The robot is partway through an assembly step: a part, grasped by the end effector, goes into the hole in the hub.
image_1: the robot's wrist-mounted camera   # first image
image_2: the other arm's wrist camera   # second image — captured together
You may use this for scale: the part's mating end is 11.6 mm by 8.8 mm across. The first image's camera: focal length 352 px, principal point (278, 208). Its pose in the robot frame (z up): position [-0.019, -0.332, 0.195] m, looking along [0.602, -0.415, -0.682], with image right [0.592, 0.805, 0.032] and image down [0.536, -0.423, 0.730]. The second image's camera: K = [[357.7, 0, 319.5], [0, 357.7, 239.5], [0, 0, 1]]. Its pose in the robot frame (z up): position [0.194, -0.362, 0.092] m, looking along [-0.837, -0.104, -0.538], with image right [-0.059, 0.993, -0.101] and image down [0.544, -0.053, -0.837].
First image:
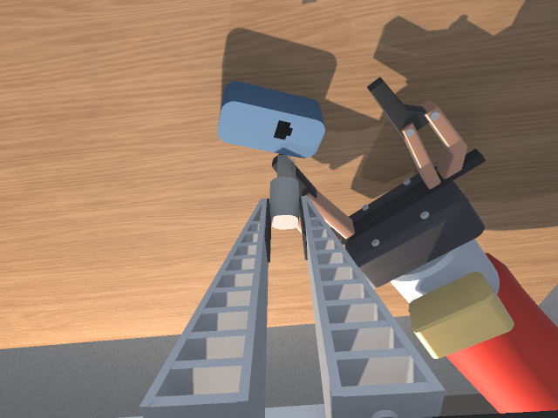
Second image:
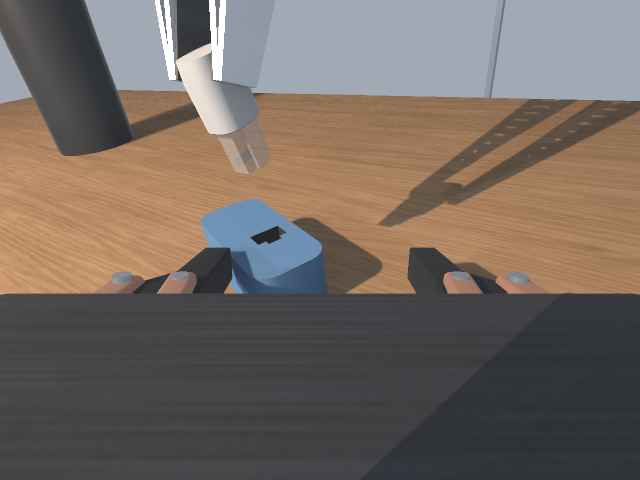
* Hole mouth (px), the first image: (282, 130)
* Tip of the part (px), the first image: (284, 161)
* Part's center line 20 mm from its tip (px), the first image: (284, 193)
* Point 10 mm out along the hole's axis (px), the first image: (282, 140)
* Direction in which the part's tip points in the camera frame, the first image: [0.01, -0.87, 0.50]
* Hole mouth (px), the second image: (268, 234)
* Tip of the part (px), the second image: (253, 164)
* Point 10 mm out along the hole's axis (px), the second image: (263, 211)
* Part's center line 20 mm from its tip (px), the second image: (227, 107)
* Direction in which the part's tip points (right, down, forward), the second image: [0.27, 0.72, 0.64]
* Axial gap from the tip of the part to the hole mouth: 0.0284 m
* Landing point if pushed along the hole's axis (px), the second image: (268, 235)
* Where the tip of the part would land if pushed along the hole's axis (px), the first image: (282, 130)
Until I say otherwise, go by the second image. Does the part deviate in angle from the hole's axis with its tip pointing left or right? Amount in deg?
12° right
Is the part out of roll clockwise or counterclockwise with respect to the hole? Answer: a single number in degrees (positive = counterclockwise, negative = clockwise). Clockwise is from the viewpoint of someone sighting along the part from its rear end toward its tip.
20
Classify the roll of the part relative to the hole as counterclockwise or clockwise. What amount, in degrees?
20° counterclockwise
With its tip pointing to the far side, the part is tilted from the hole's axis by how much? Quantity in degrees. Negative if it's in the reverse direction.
6
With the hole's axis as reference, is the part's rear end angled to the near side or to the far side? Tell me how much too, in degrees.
6° to the near side
